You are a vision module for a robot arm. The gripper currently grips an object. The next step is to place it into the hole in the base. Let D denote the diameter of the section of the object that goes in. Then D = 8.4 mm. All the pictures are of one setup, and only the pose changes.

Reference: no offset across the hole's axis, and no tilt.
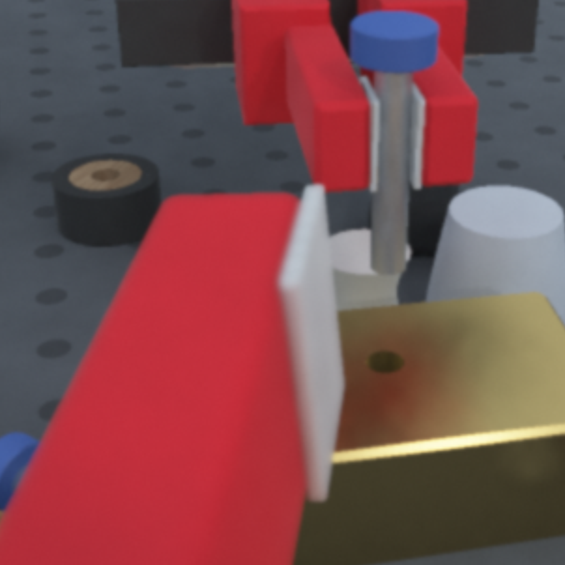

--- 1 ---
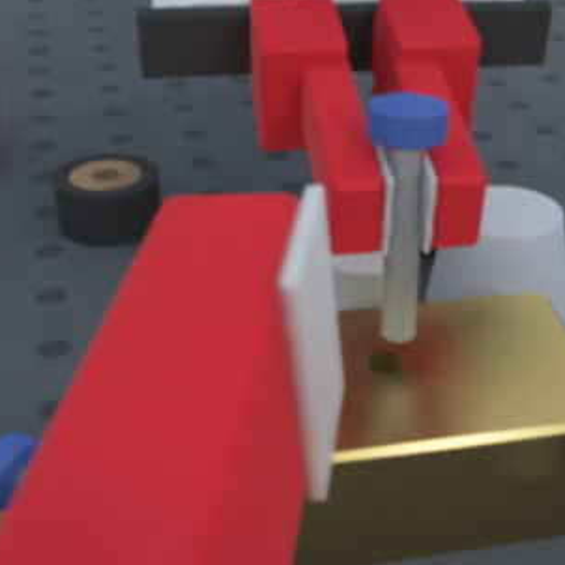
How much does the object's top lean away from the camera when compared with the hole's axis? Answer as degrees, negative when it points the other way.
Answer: 5
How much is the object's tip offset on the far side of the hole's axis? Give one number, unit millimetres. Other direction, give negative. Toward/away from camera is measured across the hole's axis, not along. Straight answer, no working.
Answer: 2.8
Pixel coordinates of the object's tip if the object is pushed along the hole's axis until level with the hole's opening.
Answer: [397, 355]

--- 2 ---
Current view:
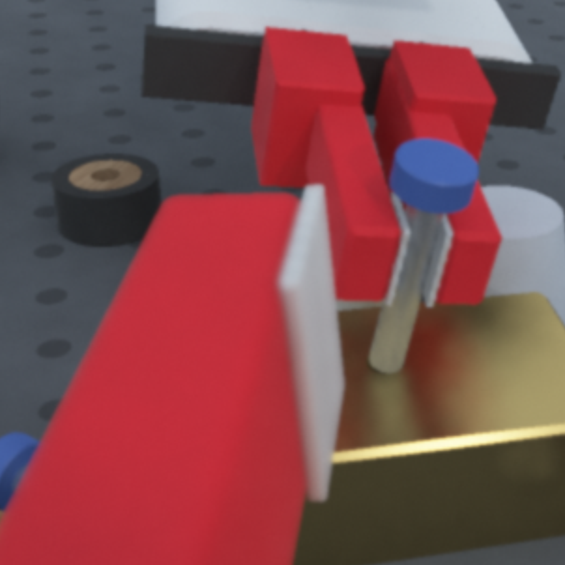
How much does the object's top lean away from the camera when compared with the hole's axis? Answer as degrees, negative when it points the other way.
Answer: -7
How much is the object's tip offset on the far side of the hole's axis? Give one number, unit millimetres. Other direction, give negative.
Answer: -1.6
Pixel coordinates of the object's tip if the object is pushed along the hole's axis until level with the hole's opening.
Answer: [385, 365]

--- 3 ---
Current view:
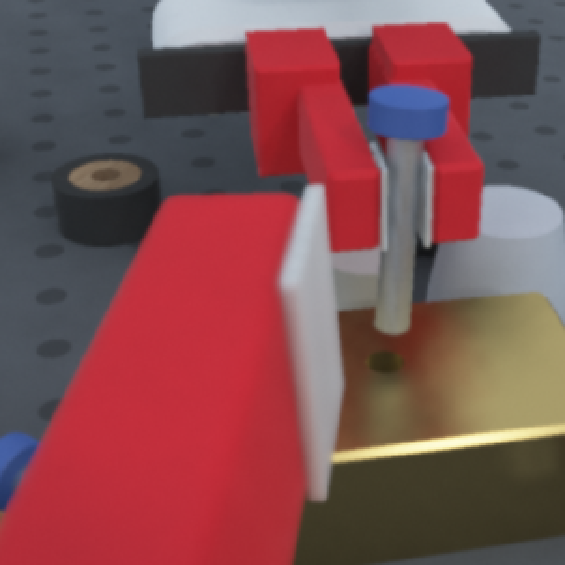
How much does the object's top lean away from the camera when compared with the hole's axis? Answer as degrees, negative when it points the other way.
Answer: 6
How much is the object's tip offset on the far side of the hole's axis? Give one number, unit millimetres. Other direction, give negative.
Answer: 4.6
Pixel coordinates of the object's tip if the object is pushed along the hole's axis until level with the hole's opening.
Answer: [391, 351]

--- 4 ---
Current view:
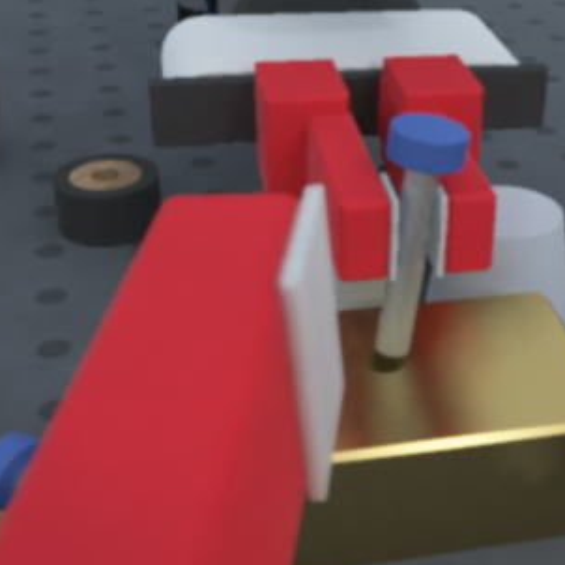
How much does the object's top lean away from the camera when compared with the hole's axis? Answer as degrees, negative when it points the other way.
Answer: 3
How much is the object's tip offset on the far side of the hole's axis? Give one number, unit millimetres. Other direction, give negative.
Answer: 3.3
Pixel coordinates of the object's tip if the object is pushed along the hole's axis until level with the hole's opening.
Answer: [391, 354]

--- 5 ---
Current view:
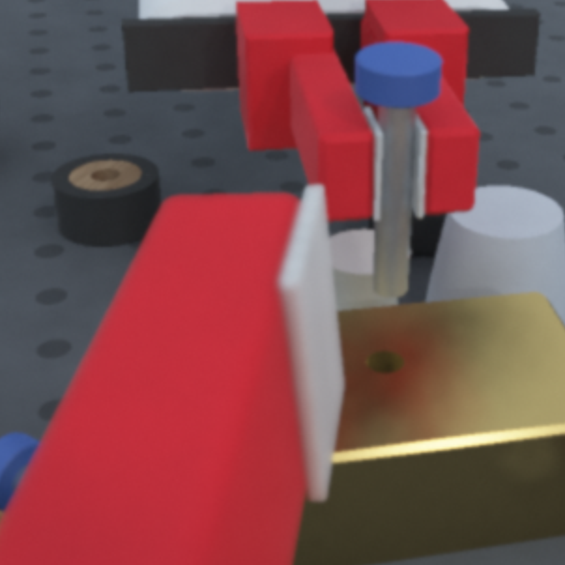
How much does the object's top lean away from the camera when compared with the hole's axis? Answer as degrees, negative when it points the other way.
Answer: -2
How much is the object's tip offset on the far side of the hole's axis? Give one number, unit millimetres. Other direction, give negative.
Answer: 2.0
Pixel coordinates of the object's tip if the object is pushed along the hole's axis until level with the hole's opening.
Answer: [388, 357]

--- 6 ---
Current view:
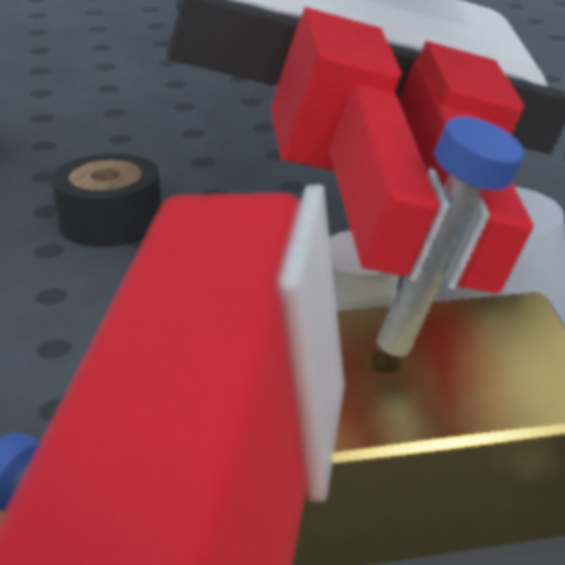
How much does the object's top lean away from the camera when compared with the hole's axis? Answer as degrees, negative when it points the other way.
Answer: -2
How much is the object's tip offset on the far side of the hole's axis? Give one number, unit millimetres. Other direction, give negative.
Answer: -2.9
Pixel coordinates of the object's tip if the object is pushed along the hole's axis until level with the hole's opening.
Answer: [392, 368]

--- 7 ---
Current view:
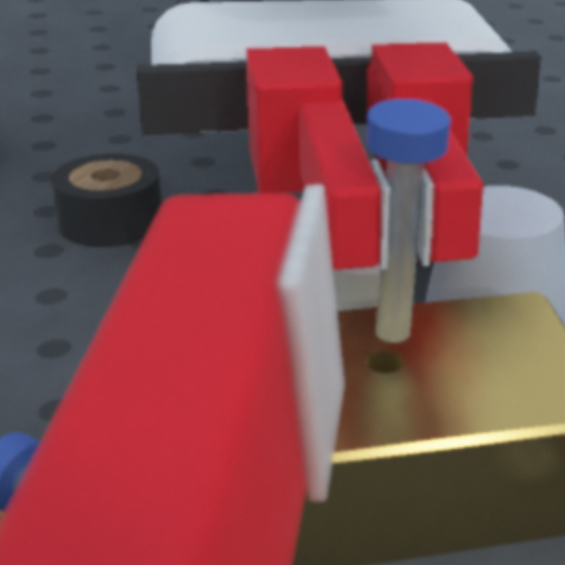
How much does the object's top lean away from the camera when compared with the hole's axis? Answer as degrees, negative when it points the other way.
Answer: -1
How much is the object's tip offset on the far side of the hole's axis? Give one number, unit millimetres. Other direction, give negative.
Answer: 4.7
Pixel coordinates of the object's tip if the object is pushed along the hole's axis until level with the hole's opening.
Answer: [392, 351]
